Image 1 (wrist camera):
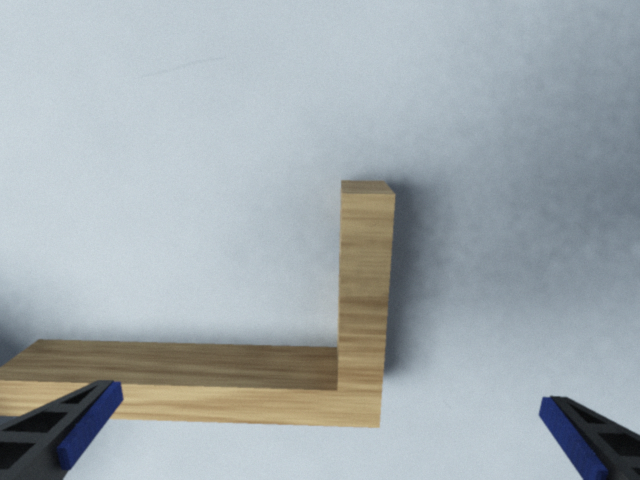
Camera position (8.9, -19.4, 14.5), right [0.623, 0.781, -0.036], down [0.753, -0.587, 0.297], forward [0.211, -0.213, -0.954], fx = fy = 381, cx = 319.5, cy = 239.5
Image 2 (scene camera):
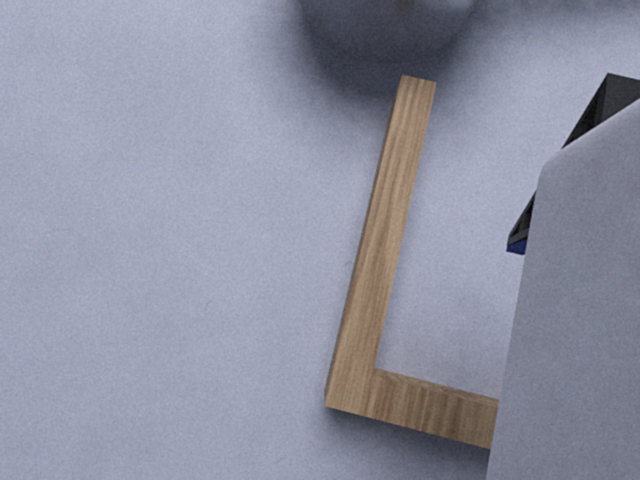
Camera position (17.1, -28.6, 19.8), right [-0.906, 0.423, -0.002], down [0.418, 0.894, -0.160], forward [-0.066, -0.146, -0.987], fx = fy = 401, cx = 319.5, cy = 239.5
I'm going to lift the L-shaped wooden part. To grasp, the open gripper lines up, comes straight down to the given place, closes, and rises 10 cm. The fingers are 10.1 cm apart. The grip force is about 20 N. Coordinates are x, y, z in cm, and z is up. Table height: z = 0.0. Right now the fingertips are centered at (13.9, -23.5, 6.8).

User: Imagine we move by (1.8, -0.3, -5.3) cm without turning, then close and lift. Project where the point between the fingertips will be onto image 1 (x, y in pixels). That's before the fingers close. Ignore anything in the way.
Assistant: (353, 337)

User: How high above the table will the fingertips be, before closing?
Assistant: 1.5 cm

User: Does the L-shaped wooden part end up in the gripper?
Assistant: Yes
